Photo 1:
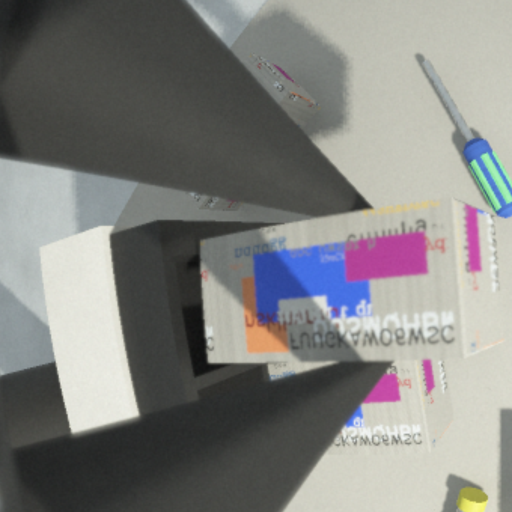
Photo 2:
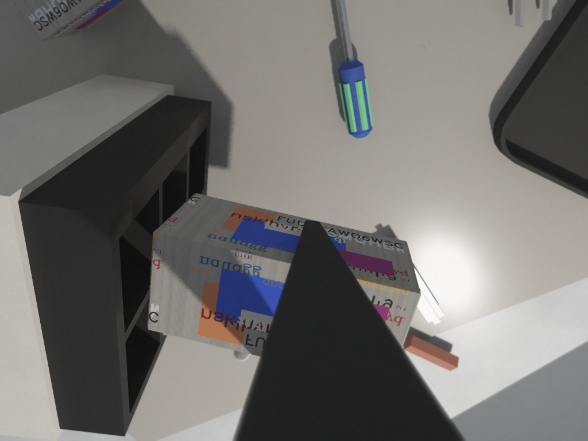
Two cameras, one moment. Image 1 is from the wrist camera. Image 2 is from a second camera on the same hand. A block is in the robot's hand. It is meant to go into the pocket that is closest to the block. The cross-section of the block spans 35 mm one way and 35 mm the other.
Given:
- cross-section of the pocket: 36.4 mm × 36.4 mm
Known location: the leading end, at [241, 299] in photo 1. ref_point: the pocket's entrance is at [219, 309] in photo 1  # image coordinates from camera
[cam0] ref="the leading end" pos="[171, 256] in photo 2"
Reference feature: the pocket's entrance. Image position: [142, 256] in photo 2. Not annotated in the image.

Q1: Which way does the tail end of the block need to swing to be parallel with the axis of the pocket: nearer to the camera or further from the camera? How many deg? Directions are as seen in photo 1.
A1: 6 deg further
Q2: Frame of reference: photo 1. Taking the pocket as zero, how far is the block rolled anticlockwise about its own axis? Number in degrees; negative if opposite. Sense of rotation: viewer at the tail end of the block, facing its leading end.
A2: -5
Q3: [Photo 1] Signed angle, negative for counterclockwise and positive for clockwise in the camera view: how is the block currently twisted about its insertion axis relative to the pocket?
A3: 5°
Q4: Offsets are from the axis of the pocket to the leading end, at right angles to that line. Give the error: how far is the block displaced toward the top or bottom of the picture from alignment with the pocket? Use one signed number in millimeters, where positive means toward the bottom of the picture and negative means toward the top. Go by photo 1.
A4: -2.1 mm
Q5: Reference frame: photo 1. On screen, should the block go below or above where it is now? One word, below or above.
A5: below
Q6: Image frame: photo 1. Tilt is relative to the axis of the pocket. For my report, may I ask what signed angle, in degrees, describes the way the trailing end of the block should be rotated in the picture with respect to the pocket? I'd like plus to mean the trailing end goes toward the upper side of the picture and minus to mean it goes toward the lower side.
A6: +2°
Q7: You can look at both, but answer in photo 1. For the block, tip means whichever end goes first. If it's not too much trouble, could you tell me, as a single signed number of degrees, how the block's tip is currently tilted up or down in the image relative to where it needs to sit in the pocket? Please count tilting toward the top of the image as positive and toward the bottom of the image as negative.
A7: +2°
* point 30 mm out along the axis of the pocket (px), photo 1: [296, 298]
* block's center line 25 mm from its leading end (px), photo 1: [304, 293]
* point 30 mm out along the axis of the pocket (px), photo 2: [230, 268]
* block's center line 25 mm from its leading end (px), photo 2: [243, 273]
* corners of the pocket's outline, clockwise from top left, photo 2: [159, 187], [159, 269], [124, 333], [119, 238]
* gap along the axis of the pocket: 10.1 mm
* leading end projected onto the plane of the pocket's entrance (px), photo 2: [142, 252]
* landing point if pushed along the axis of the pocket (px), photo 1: [217, 303]
